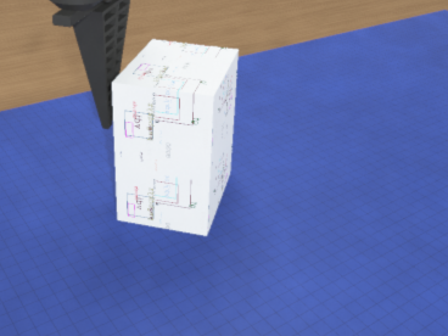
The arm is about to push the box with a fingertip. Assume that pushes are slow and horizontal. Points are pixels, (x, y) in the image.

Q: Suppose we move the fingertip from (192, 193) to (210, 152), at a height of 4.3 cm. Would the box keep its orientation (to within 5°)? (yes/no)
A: no

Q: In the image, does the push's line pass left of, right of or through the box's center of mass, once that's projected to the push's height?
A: Right of it

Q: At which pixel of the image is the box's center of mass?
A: (178, 133)
